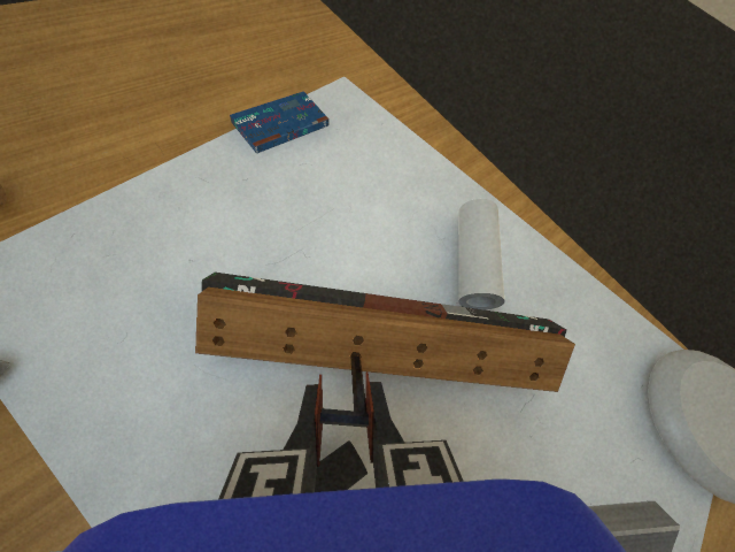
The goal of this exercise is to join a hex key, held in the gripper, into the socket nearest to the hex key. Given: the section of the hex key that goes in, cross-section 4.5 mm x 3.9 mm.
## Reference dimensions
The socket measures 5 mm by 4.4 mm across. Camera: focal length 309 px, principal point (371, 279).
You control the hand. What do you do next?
It's lined up and straight, so push it straight in.
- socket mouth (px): (355, 356)
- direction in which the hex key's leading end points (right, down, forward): [-0.10, -0.26, 0.96]
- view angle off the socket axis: 29 degrees
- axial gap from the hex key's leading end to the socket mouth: 2.7 mm
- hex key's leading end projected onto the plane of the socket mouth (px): (355, 357)
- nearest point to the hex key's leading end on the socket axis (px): (355, 359)
